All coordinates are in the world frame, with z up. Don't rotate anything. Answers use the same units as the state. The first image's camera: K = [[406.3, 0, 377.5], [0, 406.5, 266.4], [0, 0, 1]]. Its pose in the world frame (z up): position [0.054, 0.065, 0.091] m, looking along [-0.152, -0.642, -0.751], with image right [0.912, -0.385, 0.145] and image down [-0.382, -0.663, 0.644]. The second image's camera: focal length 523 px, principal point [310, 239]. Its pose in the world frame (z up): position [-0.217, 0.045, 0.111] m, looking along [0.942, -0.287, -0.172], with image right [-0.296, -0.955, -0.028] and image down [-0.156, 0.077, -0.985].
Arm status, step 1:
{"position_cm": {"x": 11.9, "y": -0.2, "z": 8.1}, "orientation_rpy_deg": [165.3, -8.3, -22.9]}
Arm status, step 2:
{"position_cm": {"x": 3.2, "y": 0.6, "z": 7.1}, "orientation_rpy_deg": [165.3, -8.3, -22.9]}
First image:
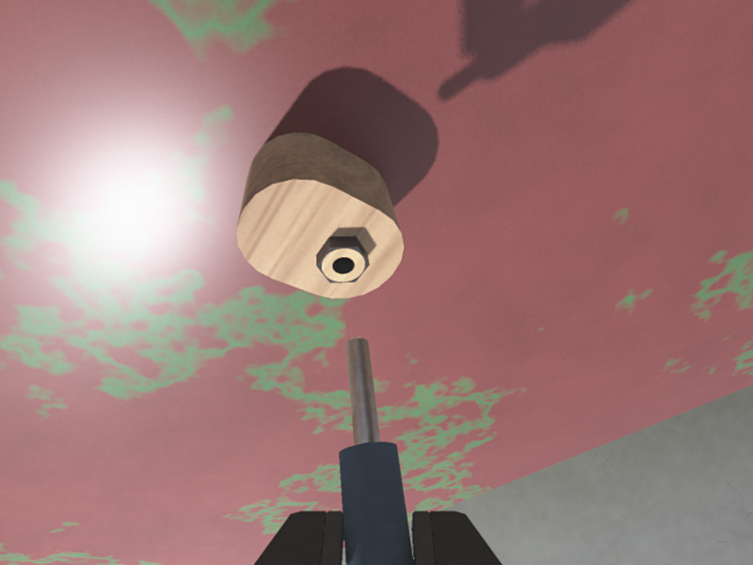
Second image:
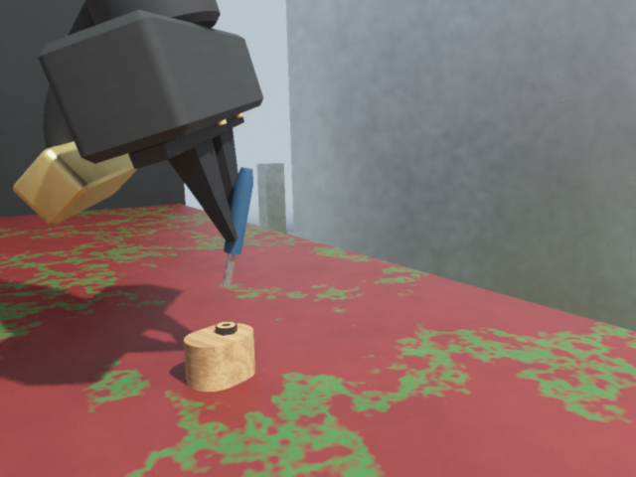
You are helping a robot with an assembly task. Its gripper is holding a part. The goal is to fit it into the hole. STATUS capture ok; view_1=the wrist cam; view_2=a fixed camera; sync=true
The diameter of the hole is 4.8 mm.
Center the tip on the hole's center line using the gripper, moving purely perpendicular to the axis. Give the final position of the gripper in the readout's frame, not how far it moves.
{"x": 3.2, "y": 0.7, "z": 7.1}

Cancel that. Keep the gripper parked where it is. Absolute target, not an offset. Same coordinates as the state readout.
{"x": 3.2, "y": 0.6, "z": 7.1}

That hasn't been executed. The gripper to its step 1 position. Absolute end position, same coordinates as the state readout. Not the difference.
{"x": 11.9, "y": -0.2, "z": 8.1}
